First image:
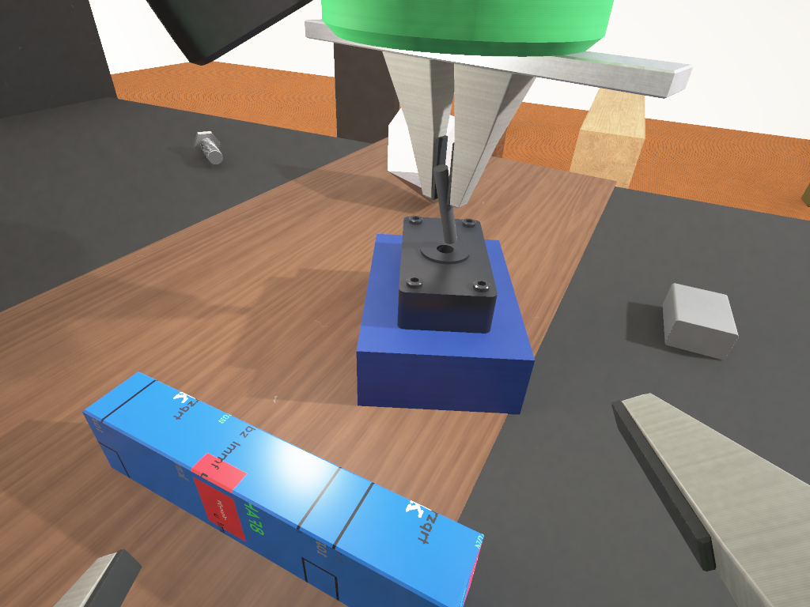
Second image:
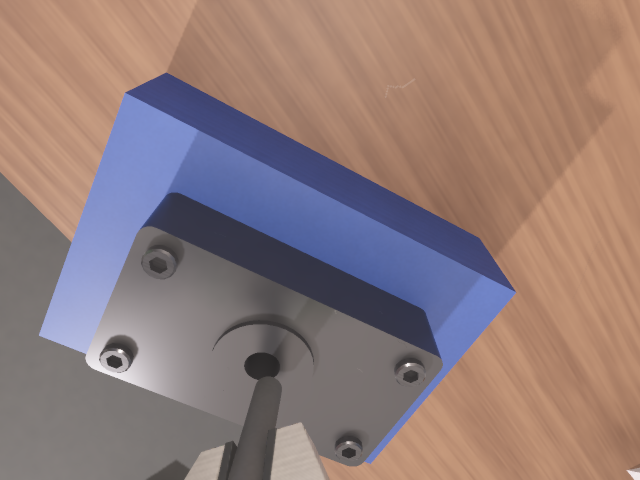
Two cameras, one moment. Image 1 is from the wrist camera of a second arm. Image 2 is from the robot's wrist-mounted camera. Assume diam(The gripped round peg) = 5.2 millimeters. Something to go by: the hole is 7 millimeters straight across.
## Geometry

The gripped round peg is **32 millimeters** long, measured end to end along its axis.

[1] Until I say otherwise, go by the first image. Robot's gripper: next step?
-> Swing the gripped round peg's back end 12 degrees right and 10 degrees away from the camera, pivoting on its tip. Move the gripped round peg 2 mm left and 3 mm towards the camera. Then push it straight in.
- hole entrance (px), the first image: (445,248)
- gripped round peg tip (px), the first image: (450,240)
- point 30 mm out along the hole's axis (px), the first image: (453,176)
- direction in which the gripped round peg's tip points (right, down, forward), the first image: [0.18, 0.72, 0.67]
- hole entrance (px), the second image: (262,366)
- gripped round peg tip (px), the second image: (268,389)
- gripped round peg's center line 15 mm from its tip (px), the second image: (257,434)
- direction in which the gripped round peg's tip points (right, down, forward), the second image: [0.02, -0.20, 0.98]
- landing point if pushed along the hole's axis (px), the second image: (269,379)
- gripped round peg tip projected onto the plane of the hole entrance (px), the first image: (450,246)
